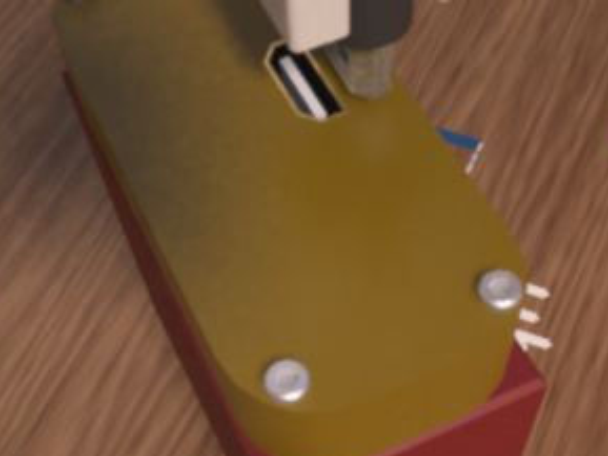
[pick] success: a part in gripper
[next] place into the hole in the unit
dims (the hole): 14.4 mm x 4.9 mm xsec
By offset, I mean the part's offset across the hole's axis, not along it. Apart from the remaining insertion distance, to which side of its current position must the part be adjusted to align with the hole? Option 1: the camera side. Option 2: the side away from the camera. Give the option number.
1
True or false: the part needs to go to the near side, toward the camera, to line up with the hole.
True
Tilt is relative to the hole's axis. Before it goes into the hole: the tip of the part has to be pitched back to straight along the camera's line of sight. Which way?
Toward the lens
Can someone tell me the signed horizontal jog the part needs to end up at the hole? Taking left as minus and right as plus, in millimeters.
-6.2 mm
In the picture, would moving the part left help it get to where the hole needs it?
Yes
